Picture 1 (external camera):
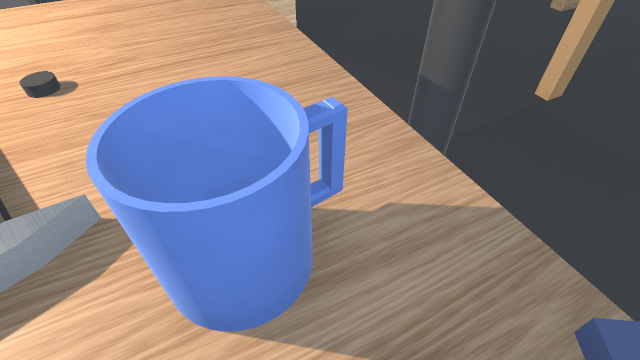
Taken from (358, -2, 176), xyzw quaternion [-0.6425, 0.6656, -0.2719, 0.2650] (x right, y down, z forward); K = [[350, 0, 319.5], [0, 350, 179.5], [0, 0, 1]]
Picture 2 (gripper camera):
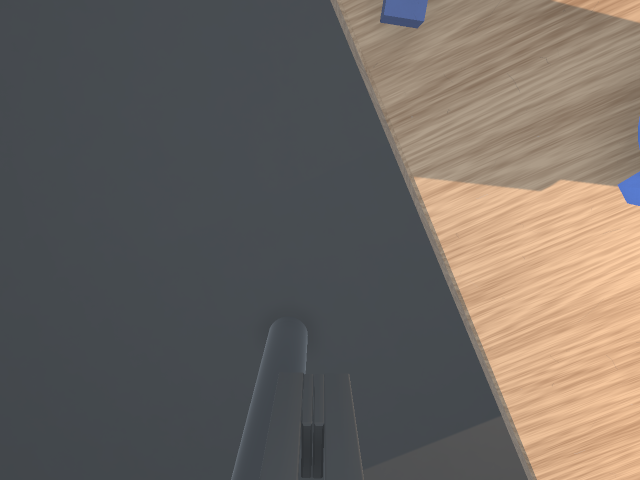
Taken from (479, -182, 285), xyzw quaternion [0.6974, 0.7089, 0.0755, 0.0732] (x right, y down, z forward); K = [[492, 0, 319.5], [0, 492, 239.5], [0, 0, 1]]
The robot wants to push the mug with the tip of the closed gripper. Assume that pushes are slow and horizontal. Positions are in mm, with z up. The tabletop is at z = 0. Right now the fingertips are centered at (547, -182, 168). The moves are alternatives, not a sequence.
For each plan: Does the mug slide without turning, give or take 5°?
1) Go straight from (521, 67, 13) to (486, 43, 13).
Yes
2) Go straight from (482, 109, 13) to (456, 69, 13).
No
